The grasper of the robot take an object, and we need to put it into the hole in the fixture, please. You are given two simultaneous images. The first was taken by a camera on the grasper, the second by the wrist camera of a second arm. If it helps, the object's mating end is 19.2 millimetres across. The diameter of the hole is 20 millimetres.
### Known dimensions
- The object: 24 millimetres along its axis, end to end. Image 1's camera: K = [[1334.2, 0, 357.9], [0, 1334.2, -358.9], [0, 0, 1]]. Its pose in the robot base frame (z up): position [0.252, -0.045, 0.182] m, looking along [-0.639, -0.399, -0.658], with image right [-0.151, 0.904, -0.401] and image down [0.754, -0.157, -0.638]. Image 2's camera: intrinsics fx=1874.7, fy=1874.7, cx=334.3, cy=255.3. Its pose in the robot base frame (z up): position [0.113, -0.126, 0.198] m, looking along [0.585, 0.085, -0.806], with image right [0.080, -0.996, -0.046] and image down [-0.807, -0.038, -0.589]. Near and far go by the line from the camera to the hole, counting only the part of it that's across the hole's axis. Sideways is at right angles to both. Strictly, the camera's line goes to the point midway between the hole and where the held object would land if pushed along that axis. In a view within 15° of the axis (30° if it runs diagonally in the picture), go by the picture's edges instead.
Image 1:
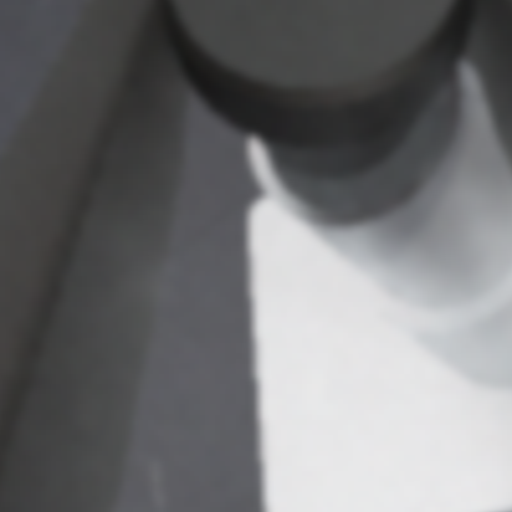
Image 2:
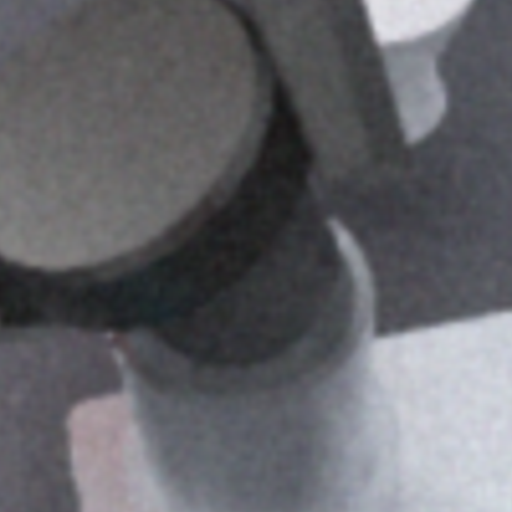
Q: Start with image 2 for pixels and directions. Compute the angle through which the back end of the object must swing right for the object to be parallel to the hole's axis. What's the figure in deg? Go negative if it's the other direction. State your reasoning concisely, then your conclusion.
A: Leading end at (246, 278)
20 mm back along its center line: (131, 152)
If it were straight, that would be at (224, 124)
The difference has a component of 95.6 px left
At about 13.29 px/mm, that's 95.6 / 13.29 = 7.2 mm
Its back end leans asin(7.2 / 20) = 21° that way, so its leading end points right
Final answer: +21
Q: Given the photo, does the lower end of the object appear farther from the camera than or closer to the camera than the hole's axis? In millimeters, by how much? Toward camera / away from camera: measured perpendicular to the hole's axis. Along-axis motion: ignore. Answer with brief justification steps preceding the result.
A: Image 2: leading end at (246, 278), hole at (239, 298)
Image 1: leading end at (332, 92), hole at (353, 108)
Let g be the gap along the axis, d the offset away from image 2's camera, and s the offset to the right in image 2
s ≈ 0.8 mm
In image 2 it looks 1.5 mm out along the axis: 0.58 g + 0.82 d = 1.5
In image 1 it looks 2.5 mm out along the axis: 0.56 g - 0.66 d + 0.51 s = 2.5
Solving: g = 3.2 mm, d = -0.4 mm
Final answer: 0.4 mm closer
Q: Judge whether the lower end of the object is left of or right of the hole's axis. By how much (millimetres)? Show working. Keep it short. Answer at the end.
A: Leading end at (246, 278), hole at (239, 298)
Gap along the axis ≈ 3.2 mm
Pushed straight in, it lands at (249, 300)
Its miss has a component of 9.3 px right
Scale that way ≈ 11.74 px/mm
Offset = 9.3 / 11.74 = 0.8 mm
Final answer: 0.8 mm right
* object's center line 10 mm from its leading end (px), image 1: (325, 39)
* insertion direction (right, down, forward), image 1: [0.40, 0.64, 0.66]
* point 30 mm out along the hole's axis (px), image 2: (203, 61)
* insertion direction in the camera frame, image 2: [0.05, 0.59, 0.81]
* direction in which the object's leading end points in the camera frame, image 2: [0.40, 0.49, 0.78]
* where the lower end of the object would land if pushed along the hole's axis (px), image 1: (345, 106)
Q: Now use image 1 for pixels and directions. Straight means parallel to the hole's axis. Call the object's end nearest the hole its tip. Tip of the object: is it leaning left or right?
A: Left.
